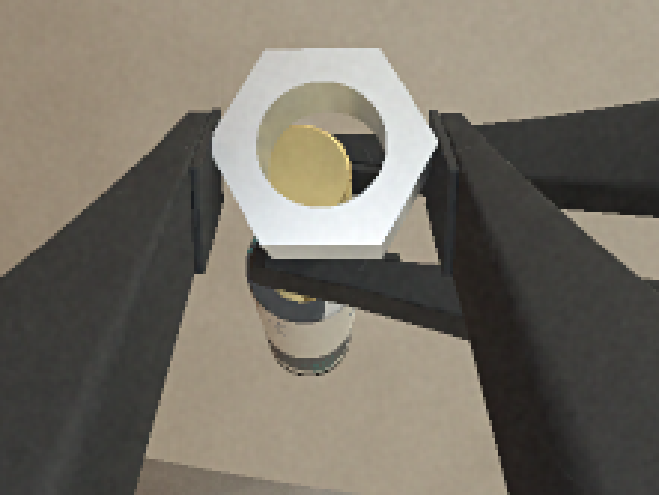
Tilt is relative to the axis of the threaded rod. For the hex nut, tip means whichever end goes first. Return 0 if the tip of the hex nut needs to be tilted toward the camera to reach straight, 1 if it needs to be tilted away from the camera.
0

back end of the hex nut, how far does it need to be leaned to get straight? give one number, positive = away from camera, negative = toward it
+5°

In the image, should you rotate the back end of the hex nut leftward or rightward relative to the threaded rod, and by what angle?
Rightward, 4°

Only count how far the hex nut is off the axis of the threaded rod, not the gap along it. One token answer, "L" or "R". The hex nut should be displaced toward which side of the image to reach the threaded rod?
L

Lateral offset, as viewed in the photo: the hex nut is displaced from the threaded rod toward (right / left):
Right

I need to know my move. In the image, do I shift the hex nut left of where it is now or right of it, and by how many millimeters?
Left of it, 4.2 mm

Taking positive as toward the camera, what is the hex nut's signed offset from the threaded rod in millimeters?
+0.7 mm
